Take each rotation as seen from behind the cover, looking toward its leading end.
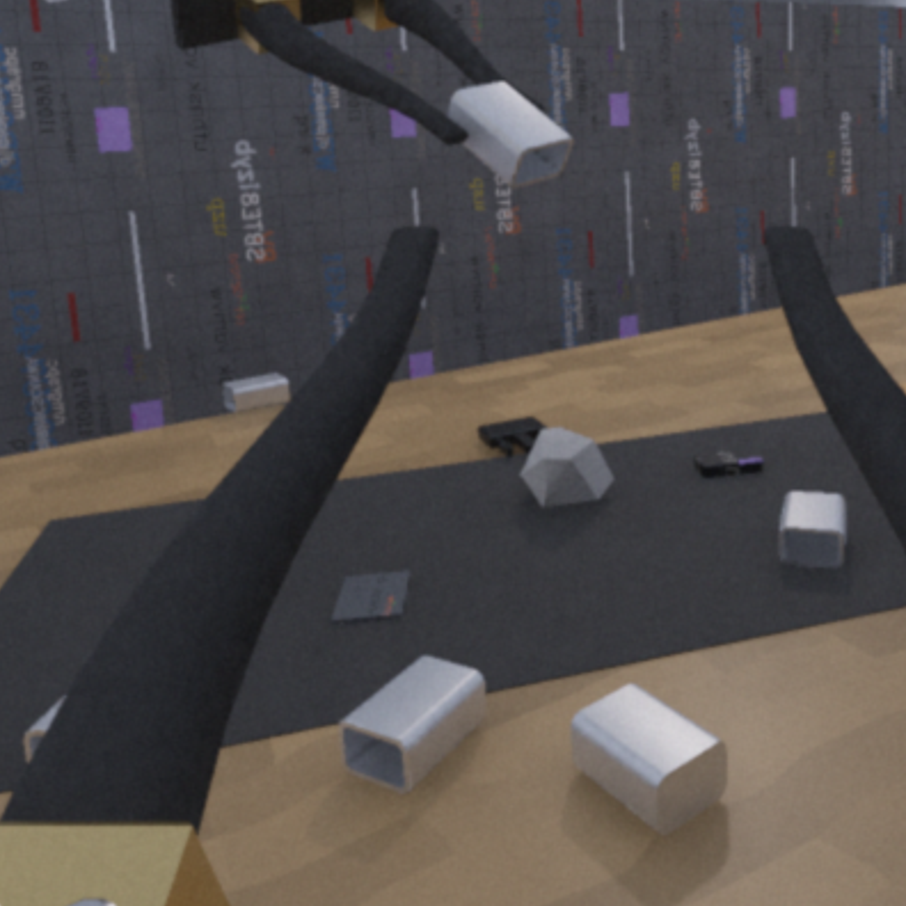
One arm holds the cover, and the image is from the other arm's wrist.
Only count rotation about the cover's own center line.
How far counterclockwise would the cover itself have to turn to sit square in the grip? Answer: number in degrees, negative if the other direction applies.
-7
